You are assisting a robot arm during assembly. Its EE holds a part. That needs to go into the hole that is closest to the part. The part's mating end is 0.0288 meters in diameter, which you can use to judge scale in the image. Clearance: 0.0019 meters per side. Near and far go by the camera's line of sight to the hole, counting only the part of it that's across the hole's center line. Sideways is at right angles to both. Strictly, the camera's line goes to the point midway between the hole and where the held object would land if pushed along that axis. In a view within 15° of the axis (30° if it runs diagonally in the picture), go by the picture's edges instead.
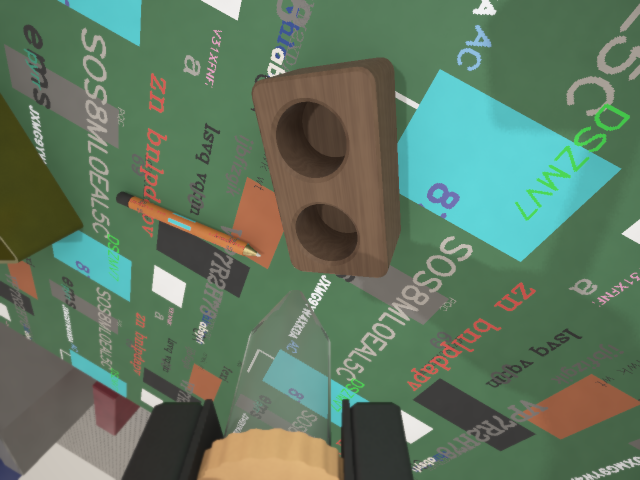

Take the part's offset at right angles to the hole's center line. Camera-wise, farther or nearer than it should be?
Farther

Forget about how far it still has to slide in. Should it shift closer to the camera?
Yes

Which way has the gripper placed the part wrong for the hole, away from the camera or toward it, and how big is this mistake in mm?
Away from the camera, 5.3 mm.

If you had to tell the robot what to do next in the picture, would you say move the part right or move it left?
I'd say move it left.

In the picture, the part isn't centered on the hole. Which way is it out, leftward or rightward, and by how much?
Rightward, 4.0 mm

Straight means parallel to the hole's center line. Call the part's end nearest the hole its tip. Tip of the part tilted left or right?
Left

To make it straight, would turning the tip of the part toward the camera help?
Yes
